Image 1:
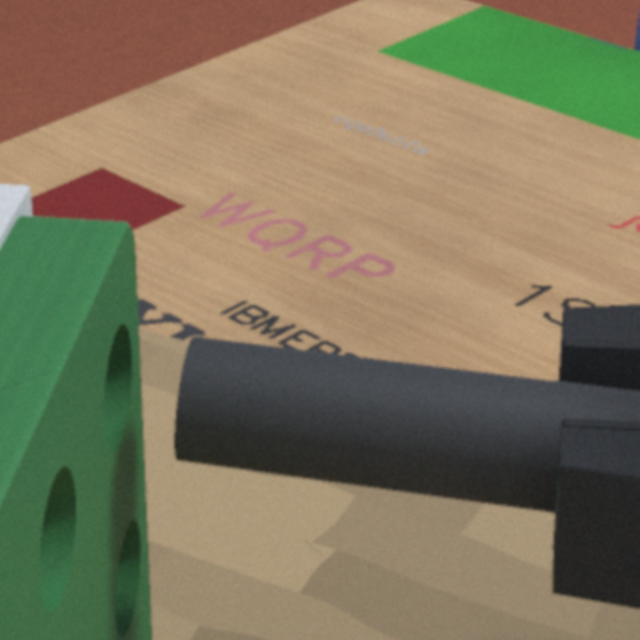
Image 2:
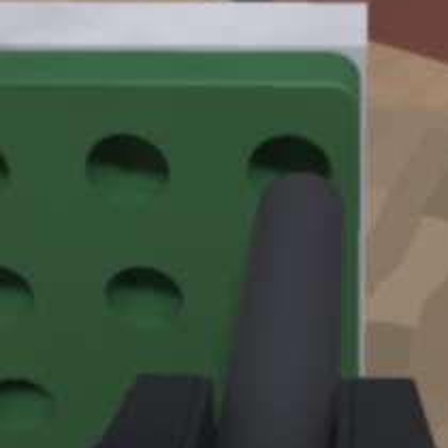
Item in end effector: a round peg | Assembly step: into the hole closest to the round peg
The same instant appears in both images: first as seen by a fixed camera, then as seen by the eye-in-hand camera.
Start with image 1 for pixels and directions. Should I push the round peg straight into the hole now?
Not yet. Swing the round peg's rear end 3° up in the image, pivoting on its tip. Move the round peg 1 mm up in the image and 4 mm towards the camera. Then guide it straight in.
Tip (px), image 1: [185, 398]
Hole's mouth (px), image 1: [118, 388]
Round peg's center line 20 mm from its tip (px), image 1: [328, 417]
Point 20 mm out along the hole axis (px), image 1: [261, 399]
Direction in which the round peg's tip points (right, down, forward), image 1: [-0.97, -0.13, 0.20]
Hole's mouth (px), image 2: [289, 171]
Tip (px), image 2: [301, 208]
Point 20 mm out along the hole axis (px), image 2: [280, 230]
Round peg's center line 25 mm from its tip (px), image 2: [291, 300]
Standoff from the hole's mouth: 9 mm
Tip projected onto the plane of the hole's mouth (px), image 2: [304, 183]
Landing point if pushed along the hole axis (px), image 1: [124, 393]

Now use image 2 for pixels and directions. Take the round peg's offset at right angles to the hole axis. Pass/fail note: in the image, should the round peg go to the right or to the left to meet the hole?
To the left

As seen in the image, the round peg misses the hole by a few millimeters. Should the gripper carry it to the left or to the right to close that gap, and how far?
To the left, 3 mm

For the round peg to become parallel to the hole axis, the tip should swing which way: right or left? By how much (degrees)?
1° right
